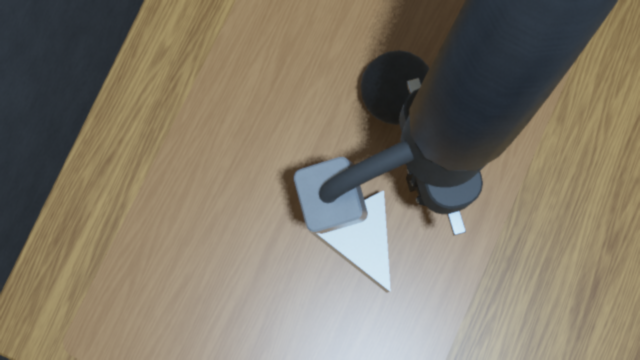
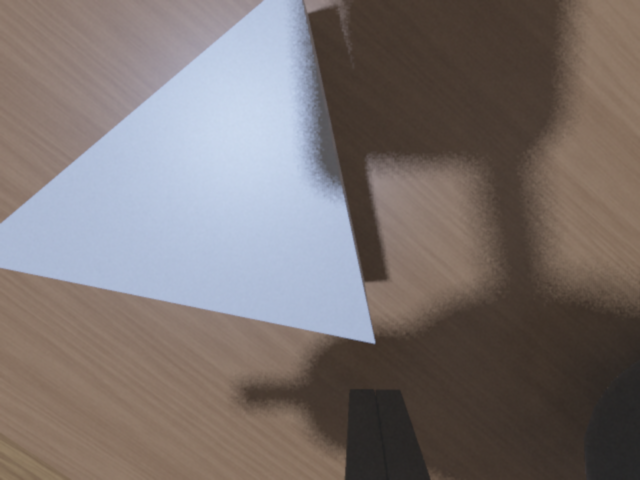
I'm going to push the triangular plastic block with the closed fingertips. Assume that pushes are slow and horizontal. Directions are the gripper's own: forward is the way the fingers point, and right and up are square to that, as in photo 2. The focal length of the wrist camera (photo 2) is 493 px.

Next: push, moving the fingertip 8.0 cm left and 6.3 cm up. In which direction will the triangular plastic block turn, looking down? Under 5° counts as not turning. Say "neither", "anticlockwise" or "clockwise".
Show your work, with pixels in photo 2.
The push goes from (374, 418) to (35, 179).
In photo 2, it goes mostly left.
The center of mass is at (226, 189). Projected to the push's height, it's at (230, 186).
The push's line passes below the center of mass.
Pushing left, below the center of mass, turns it clockwise.
Answer: clockwise

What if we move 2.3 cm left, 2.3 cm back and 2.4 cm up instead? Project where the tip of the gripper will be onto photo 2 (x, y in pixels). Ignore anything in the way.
(275, 384)
